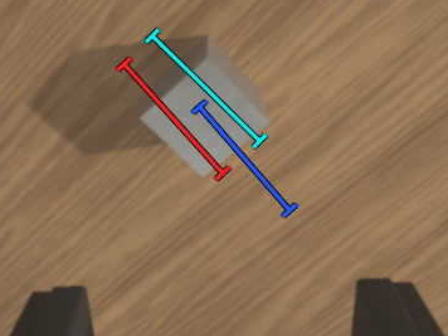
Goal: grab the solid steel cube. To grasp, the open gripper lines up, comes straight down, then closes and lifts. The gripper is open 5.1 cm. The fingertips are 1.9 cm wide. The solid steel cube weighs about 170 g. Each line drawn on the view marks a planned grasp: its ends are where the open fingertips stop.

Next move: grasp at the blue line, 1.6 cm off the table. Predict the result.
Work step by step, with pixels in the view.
Open fingertips: [199, 106] and [289, 210]
Way in: a finger hits the solid steel cube at [161, 125].
Answer: A finger hits the solid steel cube on the way in.
